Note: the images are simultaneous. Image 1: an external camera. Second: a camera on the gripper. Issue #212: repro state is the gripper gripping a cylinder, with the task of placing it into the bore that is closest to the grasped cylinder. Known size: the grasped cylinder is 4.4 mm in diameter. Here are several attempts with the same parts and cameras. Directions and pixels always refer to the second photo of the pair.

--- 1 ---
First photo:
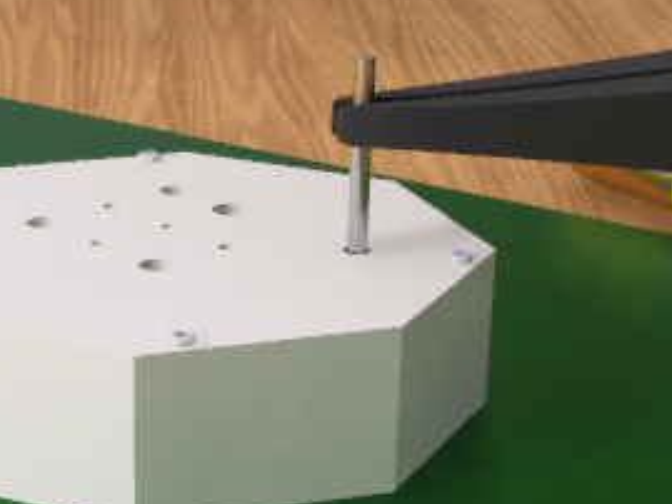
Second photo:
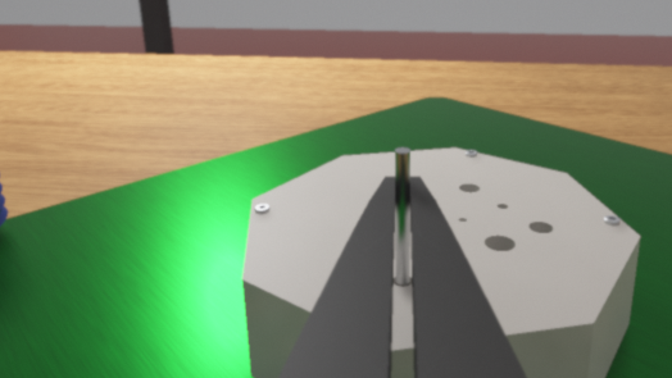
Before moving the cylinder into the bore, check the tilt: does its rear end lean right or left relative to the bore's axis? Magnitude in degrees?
0.0°

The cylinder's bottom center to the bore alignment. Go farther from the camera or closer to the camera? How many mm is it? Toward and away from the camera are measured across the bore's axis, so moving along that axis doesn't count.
0 mm

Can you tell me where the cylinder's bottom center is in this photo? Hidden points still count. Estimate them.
(402, 280)

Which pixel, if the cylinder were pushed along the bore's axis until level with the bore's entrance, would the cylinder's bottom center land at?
(402, 280)

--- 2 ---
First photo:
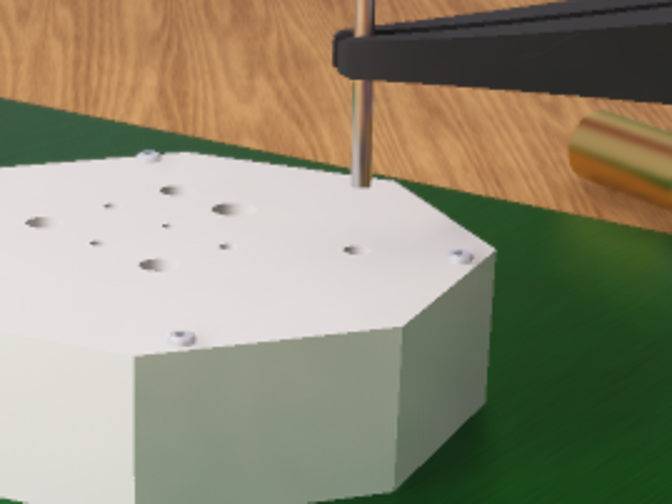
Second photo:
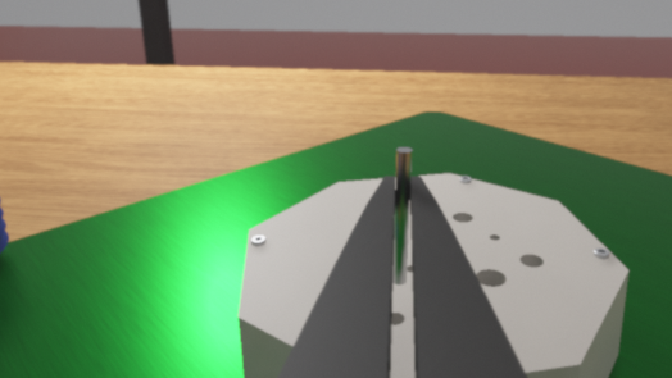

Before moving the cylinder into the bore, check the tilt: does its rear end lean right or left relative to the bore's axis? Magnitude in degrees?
Right, 2.1°

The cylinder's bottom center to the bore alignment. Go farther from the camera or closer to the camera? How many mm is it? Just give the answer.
Farther, 1 mm

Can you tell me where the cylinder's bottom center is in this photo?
(399, 280)

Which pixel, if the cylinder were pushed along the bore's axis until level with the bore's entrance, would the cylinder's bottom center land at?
(399, 319)

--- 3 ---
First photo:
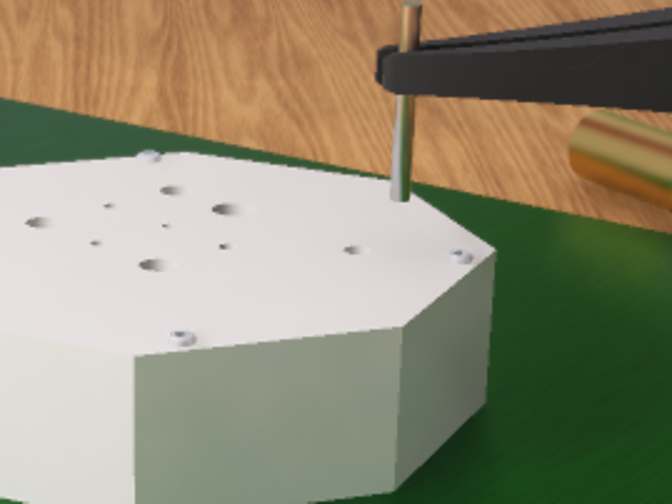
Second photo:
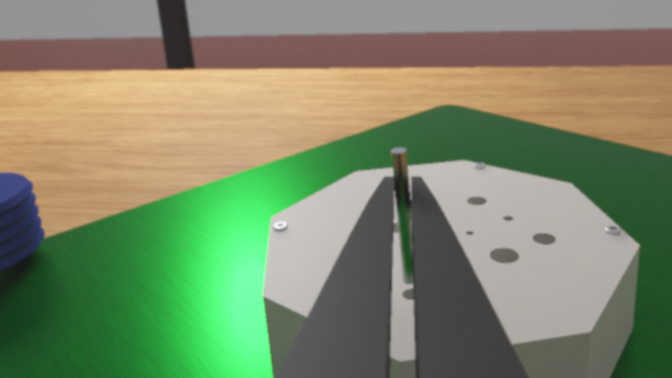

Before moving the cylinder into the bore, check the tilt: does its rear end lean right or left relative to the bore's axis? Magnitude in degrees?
Left, 2.3°

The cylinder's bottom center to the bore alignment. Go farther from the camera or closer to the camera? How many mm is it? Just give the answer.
Farther, 9 mm

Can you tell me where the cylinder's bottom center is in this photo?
(410, 280)

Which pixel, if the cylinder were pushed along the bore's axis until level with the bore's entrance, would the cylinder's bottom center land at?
(411, 311)

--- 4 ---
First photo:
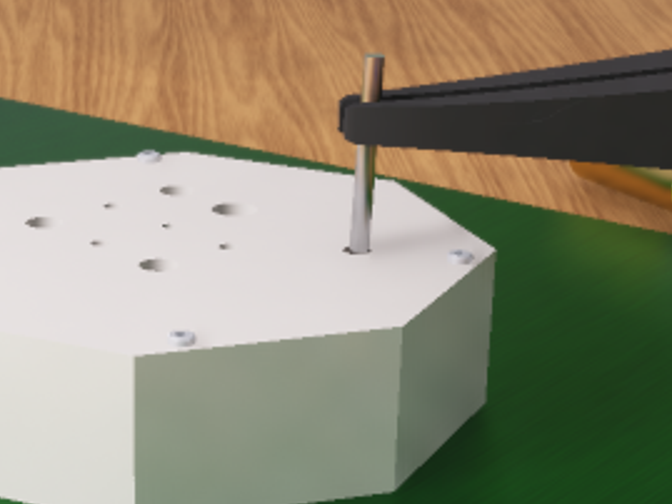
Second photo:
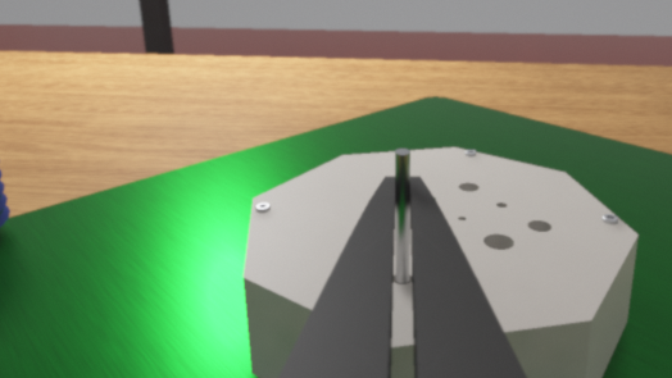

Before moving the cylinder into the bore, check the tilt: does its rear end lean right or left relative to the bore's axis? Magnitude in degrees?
0.0°

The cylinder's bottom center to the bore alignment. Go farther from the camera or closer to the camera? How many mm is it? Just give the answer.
0 mm

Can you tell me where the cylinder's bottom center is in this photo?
(402, 278)

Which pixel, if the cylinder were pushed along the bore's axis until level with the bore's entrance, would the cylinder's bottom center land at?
(402, 279)

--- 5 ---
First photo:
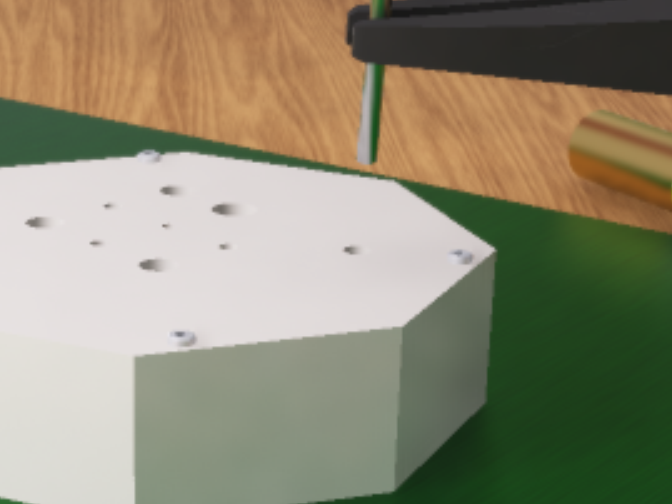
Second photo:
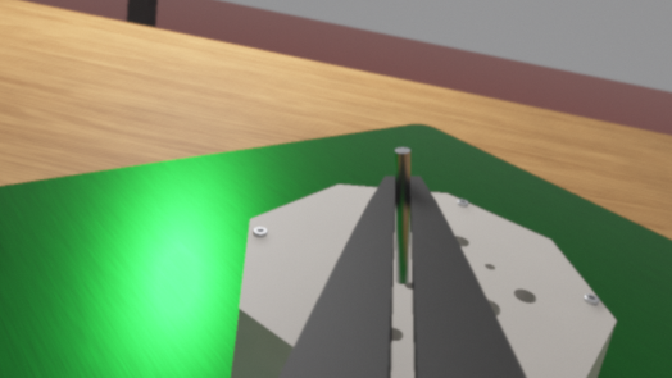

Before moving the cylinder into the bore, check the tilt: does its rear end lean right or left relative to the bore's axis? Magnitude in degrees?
Left, 10.5°

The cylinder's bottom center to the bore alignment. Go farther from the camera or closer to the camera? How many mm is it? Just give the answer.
Farther, 1 mm

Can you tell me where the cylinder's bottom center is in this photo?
(402, 280)

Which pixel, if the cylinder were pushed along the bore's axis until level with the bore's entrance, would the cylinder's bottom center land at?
(390, 336)

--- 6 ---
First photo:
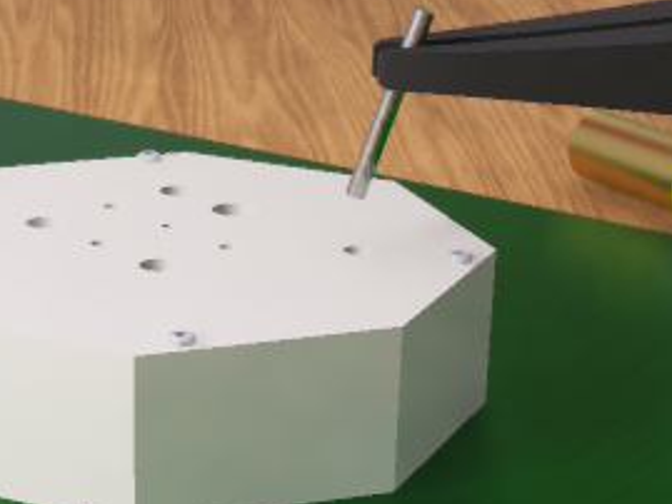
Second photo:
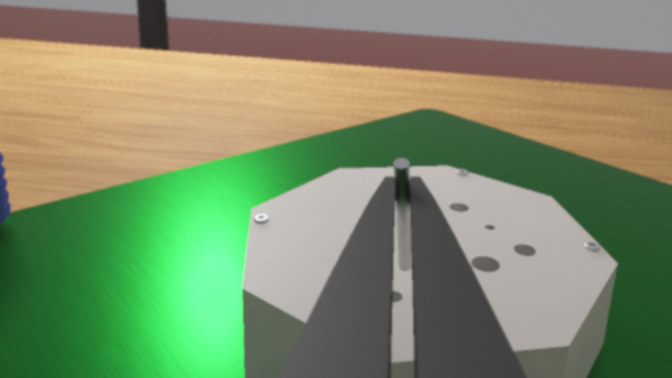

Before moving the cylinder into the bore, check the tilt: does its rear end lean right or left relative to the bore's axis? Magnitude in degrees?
Left, 4.2°

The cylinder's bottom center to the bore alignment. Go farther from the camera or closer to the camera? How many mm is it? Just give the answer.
0 mm

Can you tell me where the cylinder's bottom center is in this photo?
(405, 265)

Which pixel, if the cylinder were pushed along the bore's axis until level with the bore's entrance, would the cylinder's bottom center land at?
(403, 296)
